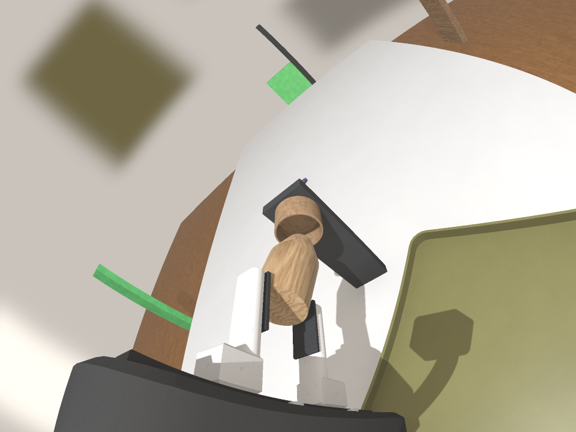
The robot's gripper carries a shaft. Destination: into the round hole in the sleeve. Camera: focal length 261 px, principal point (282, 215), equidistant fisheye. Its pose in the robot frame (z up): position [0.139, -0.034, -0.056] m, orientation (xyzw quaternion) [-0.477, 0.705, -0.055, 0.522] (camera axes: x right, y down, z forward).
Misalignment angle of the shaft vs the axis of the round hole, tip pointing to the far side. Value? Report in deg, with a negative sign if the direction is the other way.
8

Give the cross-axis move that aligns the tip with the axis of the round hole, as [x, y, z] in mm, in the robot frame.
[0.0, 0.0, -0.1]

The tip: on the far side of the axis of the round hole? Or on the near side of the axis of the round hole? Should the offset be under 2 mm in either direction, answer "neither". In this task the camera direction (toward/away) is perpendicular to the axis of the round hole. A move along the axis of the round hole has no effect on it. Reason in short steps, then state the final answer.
Tip at (299, 244), round hole at (298, 232)
Gap along the axis ≈ 11.5 mm
Pushed straight in, it lands at (298, 232)
Its miss has a component of 0.1 px to the near side
Scale that way ≈ 1.11 px/mm
Offset = 0.1 / 1.11 = 0.1 mm
Answer: neither

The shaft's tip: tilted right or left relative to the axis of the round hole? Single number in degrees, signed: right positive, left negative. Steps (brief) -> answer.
Tip at (299, 244)
50 mm back along its center line: (278, 303)
If it were straight, that would be at (304, 312)
The difference has a component of 24.1 px left
At about 1.99 px/mm, that's 24.1 / 1.99 = 12.1 mm
Its back end leans asin(12.1 / 50) = 14° that way, so its tip points right
Answer: 14

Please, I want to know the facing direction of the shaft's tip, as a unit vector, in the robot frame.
[0.96, -0.10, -0.26]

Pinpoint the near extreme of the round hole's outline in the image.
(297, 214)

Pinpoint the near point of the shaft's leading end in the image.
(299, 233)

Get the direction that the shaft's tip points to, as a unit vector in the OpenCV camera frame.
[0.25, -0.50, 0.83]

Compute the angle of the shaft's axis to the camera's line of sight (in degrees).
38 deg

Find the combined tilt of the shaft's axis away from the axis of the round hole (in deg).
16 deg
